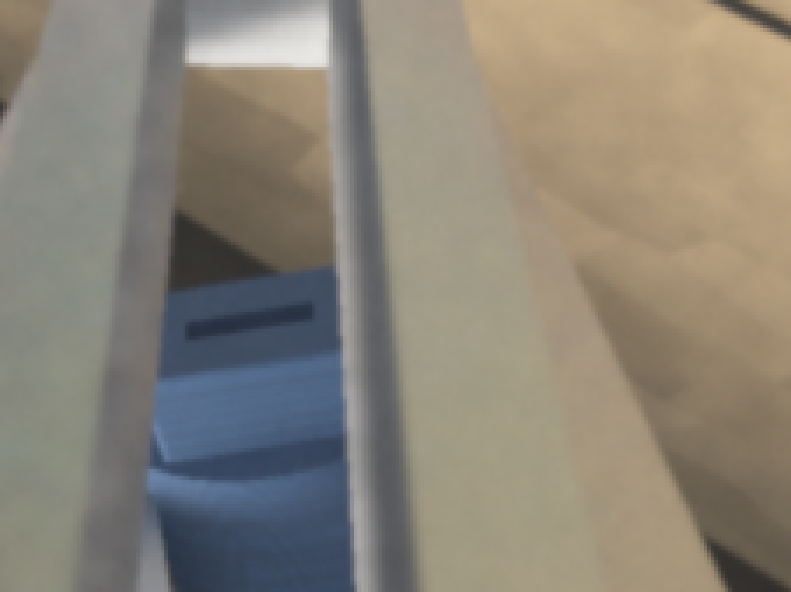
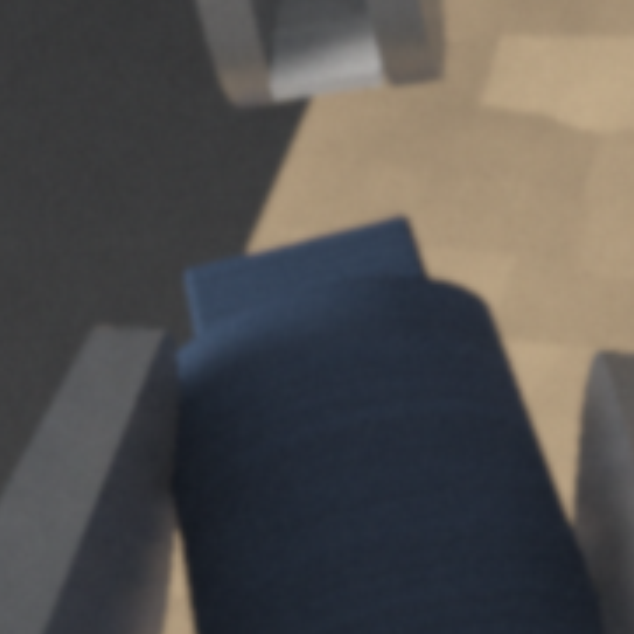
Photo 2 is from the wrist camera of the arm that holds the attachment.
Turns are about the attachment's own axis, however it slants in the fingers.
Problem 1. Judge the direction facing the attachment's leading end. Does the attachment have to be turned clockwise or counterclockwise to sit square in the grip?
counterclockwise

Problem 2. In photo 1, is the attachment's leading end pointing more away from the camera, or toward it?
toward

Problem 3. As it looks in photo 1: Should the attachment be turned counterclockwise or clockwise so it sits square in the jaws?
counterclockwise

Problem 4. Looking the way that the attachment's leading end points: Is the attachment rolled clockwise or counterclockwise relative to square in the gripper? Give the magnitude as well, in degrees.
counterclockwise, 11.1°
